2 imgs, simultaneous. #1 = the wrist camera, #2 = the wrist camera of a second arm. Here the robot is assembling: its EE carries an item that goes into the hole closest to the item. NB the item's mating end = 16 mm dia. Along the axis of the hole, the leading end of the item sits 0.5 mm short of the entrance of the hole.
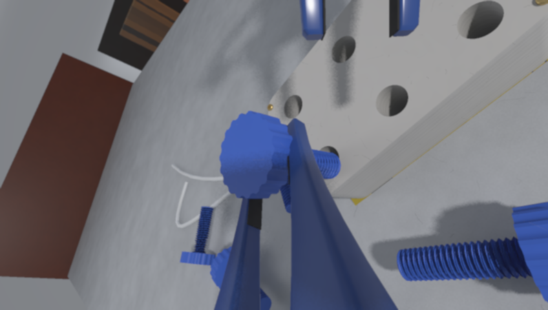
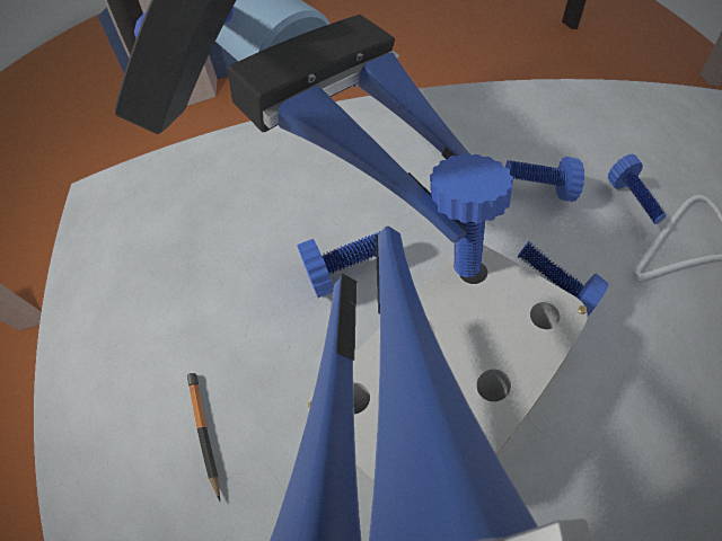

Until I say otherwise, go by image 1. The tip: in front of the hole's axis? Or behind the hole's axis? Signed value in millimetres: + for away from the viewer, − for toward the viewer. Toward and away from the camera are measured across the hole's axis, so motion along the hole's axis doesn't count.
-3

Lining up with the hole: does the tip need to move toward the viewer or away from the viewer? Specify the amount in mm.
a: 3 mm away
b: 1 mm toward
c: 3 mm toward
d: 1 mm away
a

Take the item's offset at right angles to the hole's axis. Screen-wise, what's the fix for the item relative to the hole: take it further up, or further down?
Take it further up on the screen.

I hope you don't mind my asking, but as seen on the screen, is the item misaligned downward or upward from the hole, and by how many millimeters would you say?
Downward, 3 mm

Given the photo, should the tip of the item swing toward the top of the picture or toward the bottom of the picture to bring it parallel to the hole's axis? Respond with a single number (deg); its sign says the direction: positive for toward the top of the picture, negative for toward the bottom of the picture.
-2

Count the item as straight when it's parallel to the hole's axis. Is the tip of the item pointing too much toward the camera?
Yes

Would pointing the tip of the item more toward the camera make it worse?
Yes
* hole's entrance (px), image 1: (327, 159)
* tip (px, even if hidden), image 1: (330, 166)
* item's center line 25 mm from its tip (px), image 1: (302, 162)
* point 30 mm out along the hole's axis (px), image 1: (295, 152)
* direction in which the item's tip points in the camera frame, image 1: [0.72, 0.11, 0.68]
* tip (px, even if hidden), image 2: (467, 267)
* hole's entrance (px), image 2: (473, 272)
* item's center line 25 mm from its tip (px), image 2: (469, 236)
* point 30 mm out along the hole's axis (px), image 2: (475, 236)
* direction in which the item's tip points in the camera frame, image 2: [0.16, 0.64, 0.75]
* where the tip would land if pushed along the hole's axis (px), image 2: (467, 267)
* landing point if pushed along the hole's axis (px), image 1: (330, 166)
